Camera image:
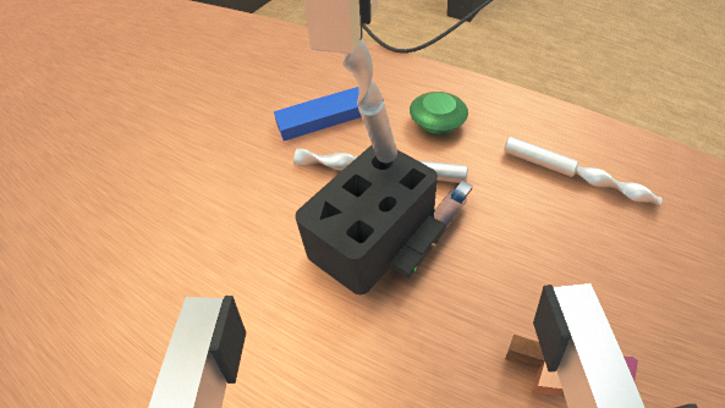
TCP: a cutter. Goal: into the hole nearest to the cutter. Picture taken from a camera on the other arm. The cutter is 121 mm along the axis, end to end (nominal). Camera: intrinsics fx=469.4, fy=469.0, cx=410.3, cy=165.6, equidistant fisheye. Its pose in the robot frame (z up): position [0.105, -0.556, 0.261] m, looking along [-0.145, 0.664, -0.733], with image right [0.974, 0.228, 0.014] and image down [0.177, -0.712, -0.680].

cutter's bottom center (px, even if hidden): (387, 154)
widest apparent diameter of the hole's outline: 22 px
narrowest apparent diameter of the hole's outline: 16 px
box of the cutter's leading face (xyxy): [378, 146, 395, 161]
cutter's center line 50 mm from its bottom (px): (372, 107)
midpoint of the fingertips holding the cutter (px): (346, 29)
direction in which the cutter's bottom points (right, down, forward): [0.10, 0.43, 0.90]
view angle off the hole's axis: 43°
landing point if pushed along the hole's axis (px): (387, 163)
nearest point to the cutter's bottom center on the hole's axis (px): (382, 152)

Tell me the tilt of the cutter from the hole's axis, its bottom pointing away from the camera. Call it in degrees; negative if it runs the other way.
17

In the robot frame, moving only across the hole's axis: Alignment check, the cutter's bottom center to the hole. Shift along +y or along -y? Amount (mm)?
+y, 0.9 mm

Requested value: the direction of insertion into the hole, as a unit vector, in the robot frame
[0.00, 0.00, -1.00]

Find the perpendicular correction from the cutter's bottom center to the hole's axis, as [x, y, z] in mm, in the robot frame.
[-3.2, 0.9, 0.0]

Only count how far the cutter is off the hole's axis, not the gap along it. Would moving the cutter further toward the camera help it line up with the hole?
No

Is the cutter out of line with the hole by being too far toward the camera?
Yes

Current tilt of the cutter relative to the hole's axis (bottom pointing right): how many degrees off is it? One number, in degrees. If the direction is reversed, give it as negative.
8

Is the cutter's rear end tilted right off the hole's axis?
no
